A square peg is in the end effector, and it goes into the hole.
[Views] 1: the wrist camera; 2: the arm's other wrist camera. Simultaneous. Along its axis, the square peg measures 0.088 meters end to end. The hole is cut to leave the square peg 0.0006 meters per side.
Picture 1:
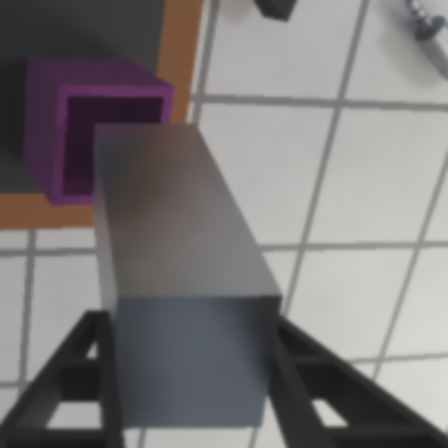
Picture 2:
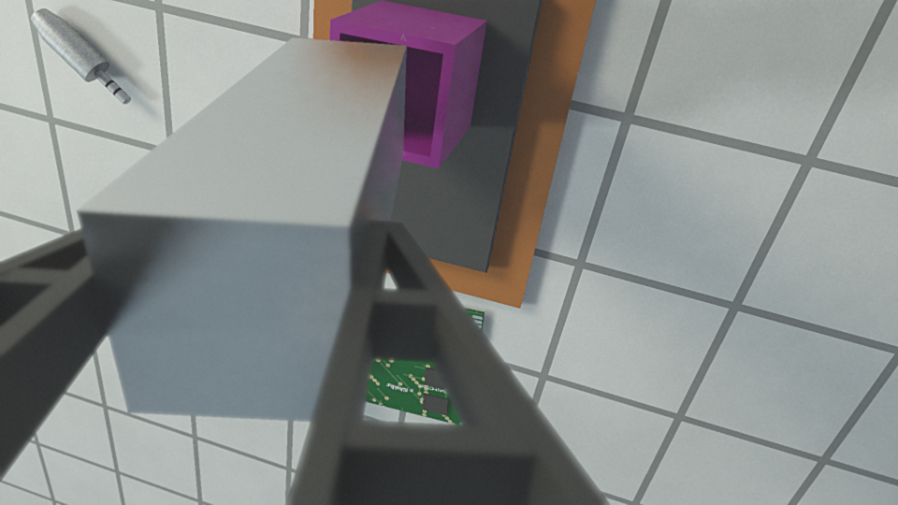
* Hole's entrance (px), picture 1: (112, 147)
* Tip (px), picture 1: (142, 173)
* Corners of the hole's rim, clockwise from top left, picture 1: (67, 95), (164, 96), (152, 193), (61, 196)
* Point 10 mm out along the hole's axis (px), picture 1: (124, 158)
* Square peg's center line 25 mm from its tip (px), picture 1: (152, 211)
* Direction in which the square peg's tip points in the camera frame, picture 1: [-0.01, -0.54, 0.84]
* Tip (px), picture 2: (350, 98)
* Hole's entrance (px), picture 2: (386, 96)
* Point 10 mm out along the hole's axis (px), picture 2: (372, 107)
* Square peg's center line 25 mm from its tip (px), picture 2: (331, 133)
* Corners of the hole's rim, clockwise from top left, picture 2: (339, 32), (443, 53), (430, 157), (335, 135)
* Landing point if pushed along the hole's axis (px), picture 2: (372, 83)
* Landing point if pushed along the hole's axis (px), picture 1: (124, 156)

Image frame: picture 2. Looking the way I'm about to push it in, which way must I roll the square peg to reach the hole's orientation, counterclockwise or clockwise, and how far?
Clockwise, 4°.

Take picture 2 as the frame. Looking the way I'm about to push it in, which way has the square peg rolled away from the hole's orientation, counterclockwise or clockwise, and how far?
Counterclockwise, 4°.

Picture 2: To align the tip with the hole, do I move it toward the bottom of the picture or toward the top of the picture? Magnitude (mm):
3.0 mm down

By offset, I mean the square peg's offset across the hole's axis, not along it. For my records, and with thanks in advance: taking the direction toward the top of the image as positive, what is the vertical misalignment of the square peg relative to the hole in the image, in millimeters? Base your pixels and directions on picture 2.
+3.0 mm

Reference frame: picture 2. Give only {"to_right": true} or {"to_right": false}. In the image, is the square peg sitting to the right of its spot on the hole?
{"to_right": false}

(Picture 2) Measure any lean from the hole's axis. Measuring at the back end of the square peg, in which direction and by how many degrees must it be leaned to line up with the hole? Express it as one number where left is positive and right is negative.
+15°

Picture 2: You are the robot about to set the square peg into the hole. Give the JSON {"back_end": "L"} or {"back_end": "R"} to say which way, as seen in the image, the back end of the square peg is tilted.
{"back_end": "R"}
